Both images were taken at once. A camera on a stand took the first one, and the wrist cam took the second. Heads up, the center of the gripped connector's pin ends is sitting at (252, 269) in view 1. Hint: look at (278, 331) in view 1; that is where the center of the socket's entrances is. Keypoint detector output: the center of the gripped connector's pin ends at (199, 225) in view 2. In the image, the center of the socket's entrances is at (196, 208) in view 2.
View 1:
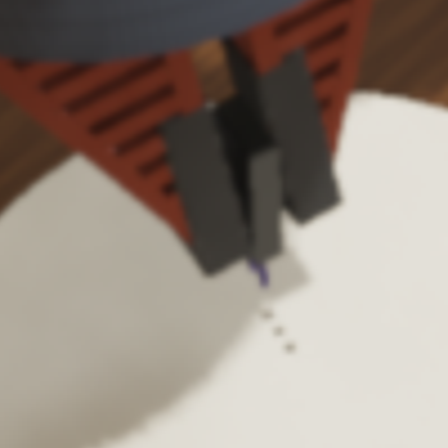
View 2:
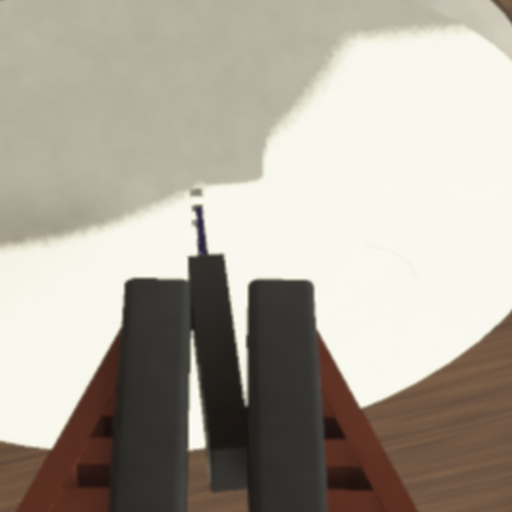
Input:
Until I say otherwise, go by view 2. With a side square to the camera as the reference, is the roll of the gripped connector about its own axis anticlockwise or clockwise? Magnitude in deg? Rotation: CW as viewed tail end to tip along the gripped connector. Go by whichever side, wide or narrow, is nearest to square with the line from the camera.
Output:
clockwise, 3°
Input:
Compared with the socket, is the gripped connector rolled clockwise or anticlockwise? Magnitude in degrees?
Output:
0°
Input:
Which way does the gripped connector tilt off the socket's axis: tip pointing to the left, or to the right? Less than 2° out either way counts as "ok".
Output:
ok
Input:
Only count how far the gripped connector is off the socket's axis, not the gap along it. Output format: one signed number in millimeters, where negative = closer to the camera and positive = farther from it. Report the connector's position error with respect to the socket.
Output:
-5
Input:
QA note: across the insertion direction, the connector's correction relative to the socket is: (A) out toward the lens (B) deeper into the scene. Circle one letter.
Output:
B
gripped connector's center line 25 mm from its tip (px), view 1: (245, 136)
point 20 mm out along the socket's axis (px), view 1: (273, 228)
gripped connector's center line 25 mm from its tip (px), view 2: (227, 449)
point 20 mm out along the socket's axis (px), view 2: (217, 370)
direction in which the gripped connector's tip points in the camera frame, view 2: [-0.11, -0.80, 0.59]
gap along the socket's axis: 6 mm
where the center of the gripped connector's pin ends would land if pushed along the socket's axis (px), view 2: (193, 178)
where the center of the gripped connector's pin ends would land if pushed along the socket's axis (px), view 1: (253, 300)
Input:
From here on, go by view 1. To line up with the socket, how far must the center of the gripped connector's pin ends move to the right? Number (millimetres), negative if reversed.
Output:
3
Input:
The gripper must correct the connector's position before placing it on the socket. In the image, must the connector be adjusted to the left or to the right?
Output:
To the right
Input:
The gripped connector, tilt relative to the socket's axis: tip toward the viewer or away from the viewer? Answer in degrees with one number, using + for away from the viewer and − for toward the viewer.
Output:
0
